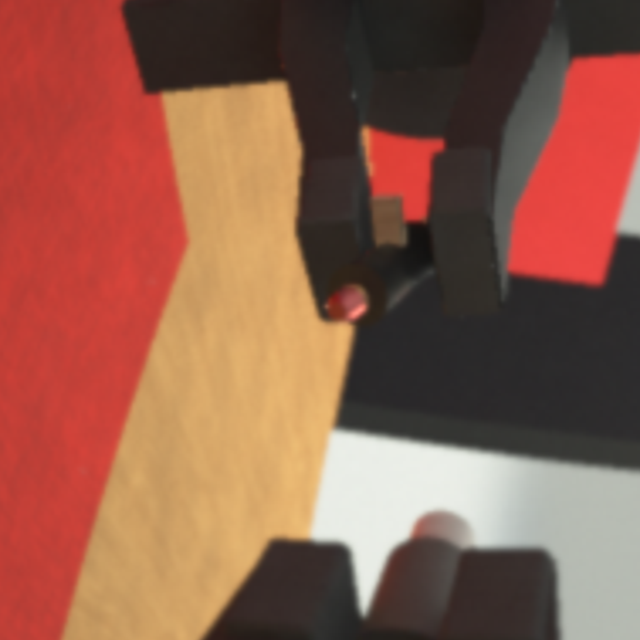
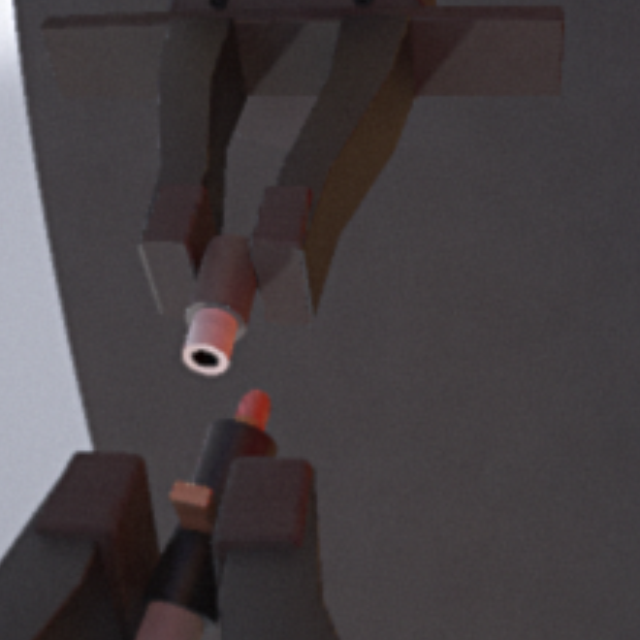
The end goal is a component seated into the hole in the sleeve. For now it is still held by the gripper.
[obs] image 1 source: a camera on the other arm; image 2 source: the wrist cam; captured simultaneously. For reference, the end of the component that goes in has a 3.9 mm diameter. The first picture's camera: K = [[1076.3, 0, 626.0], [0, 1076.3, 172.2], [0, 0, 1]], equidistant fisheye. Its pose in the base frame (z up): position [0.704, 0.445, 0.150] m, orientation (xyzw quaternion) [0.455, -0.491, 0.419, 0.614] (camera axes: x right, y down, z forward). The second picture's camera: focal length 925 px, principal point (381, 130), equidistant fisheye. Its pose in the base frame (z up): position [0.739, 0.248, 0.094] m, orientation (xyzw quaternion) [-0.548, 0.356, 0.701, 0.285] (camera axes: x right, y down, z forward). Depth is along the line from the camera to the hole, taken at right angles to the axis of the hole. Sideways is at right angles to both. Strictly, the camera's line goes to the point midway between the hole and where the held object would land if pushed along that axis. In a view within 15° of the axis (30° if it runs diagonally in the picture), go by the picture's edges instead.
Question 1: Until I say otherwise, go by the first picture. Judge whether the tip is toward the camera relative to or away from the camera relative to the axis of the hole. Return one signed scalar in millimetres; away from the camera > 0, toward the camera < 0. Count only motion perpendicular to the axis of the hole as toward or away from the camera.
-9
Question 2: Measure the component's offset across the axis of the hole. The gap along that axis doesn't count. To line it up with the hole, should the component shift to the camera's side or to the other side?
the other side
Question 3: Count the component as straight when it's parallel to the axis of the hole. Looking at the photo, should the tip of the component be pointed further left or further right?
It should be pointed further right.
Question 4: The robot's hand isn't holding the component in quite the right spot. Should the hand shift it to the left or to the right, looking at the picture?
It should shift it to the right.
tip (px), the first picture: (337, 312)
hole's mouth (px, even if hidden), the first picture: (443, 537)
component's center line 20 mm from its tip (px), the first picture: (392, 267)
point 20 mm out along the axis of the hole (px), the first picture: (469, 455)
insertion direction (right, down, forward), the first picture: [-0.01, 0.22, -0.97]
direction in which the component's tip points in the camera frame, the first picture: [-0.14, 0.20, -0.97]
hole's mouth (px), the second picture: (205, 359)
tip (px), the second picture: (259, 396)
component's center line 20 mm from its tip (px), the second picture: (208, 532)
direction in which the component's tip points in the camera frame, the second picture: [0.22, -0.61, 0.76]
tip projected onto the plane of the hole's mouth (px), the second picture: (286, 278)
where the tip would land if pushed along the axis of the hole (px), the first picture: (287, 378)
